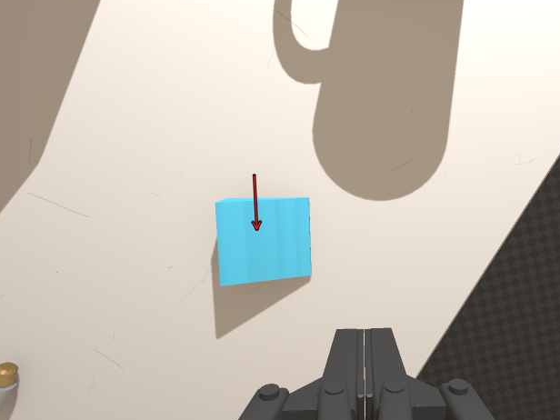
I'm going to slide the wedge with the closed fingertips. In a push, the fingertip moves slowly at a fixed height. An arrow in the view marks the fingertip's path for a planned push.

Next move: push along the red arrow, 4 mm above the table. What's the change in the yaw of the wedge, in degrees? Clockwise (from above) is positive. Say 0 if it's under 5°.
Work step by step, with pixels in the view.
The push goes from (254, 175) to (256, 229).
In the view, it goes mostly down.
The center of mass is at (256, 239).
The push's line passes through the center of mass.
Pushing down, through the center of mass, slides it with almost no turn.
Answer: 0
